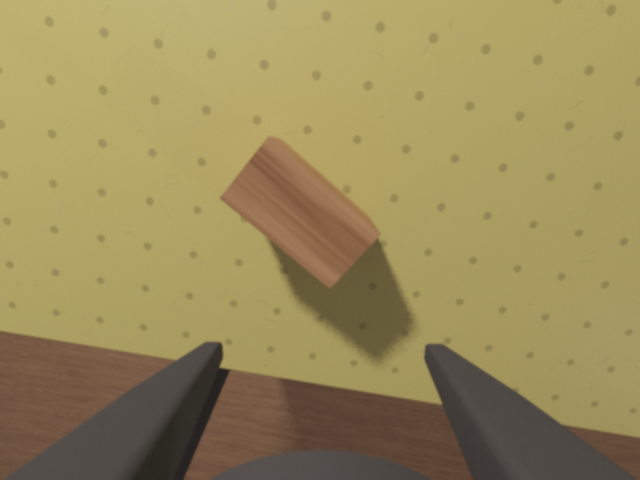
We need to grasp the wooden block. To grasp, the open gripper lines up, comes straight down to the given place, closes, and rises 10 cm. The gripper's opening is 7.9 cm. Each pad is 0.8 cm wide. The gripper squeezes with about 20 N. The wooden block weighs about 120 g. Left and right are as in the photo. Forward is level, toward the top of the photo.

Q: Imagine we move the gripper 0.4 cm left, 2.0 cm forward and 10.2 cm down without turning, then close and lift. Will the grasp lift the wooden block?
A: No.

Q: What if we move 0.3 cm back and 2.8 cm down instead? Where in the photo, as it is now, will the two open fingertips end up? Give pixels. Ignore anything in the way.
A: (241, 320) and (407, 322)

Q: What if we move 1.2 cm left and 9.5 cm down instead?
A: (247, 267) and (365, 268)

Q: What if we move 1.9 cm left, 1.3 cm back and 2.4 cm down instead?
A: (199, 344) and (366, 345)

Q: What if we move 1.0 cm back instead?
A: (224, 371) and (422, 373)

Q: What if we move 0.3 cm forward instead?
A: (222, 342) and (425, 344)

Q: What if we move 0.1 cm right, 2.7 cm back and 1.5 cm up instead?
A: (220, 436) and (434, 439)

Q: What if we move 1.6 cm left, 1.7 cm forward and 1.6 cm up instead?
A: (157, 333) and (394, 335)
